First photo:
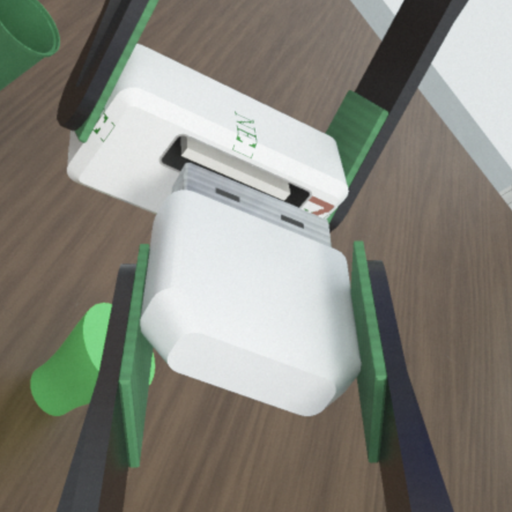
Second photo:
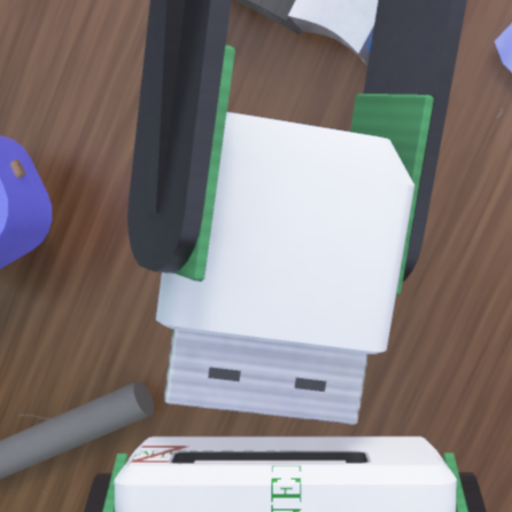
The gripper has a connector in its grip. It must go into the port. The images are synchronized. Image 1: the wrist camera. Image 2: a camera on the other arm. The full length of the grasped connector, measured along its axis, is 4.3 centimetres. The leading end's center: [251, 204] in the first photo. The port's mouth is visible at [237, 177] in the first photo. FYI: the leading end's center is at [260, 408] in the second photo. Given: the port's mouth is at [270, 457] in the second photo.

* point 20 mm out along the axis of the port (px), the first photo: [247, 252]
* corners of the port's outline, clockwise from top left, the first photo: [180, 133], [312, 192], [290, 217], [158, 161]
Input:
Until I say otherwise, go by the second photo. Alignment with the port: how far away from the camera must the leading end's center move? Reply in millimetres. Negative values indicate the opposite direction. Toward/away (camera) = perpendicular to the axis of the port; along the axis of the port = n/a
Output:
1.1
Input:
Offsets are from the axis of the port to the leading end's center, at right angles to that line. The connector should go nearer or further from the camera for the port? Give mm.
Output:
Further, 1.1 mm.
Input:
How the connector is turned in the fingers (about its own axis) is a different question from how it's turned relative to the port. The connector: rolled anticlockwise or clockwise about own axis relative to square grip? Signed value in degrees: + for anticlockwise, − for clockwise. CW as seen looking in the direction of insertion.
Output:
-27
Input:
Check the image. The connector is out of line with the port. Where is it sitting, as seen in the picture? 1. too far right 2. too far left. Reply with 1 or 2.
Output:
2
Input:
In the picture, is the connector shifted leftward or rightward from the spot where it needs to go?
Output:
It's shifted leftward.
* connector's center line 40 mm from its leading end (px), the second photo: [299, 149]
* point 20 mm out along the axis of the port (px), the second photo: [270, 331]
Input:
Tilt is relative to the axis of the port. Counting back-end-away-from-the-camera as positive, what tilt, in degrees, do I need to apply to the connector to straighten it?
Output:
4 degrees
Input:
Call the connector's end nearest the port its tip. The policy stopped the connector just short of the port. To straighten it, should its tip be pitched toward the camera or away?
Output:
Its tip should be pitched toward the camera.
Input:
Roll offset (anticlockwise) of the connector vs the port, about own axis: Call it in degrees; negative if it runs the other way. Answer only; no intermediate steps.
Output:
6
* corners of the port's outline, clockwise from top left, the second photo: [176, 452], [364, 451], [368, 463], [170, 463]
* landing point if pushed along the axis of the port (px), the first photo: [247, 176]
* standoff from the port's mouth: 8.1 mm
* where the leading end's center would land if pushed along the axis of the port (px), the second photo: [260, 459]
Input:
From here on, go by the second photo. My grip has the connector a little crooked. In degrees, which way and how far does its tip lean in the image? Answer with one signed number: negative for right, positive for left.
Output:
8°
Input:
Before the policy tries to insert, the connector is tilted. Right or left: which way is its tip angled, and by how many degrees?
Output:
Left, 8 degrees
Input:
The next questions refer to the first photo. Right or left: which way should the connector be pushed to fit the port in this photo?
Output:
It should be pushed to the left.
